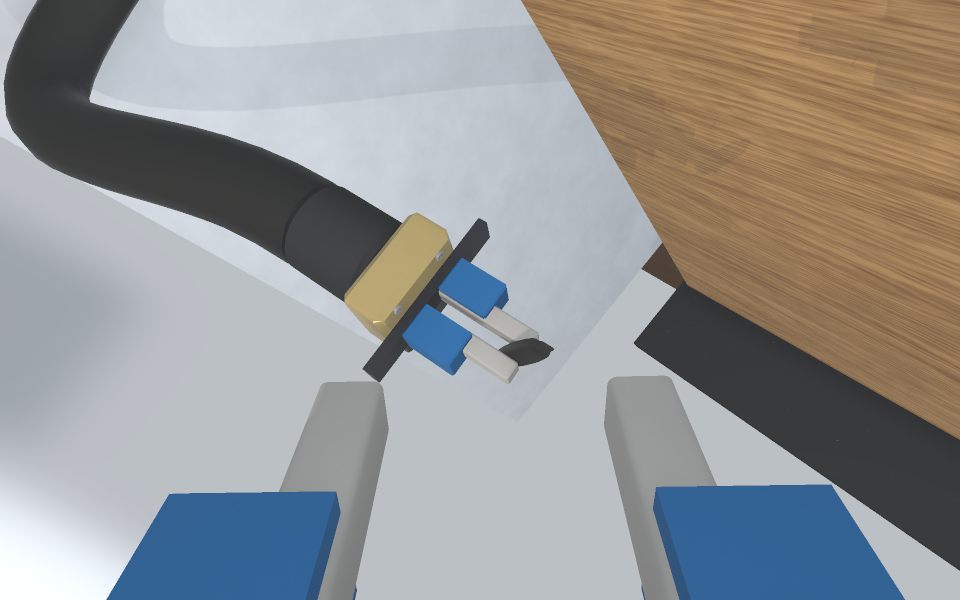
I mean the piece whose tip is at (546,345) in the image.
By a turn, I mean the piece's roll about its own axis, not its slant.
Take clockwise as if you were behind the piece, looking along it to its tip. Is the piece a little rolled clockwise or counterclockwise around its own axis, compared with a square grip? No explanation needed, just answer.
clockwise

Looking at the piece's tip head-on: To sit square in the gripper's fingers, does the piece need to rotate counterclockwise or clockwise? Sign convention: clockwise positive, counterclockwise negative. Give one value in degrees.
+6

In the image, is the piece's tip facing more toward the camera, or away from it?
toward
